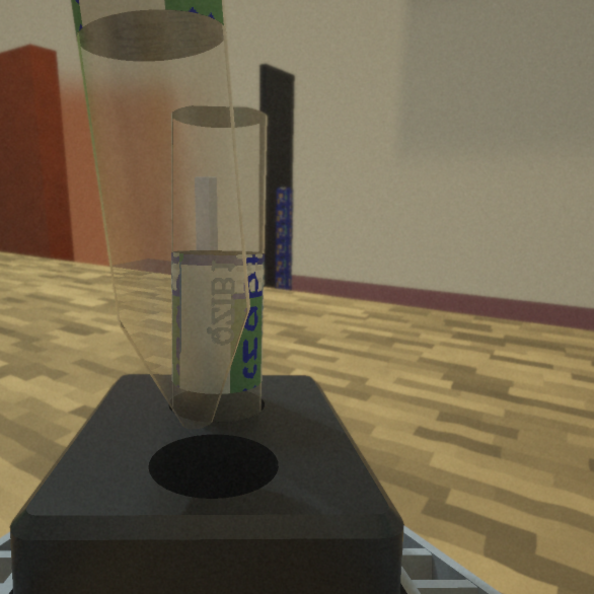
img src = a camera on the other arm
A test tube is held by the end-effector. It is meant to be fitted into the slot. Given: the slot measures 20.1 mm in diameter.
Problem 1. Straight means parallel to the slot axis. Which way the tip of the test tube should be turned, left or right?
It should be turned to the left.
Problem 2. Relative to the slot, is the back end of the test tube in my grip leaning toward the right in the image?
No
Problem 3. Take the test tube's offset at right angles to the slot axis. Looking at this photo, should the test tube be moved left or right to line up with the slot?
It should be moved right.
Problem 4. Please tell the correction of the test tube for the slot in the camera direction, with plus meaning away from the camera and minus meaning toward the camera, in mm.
+2.2 mm
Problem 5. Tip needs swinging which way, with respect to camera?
Toward the camera.
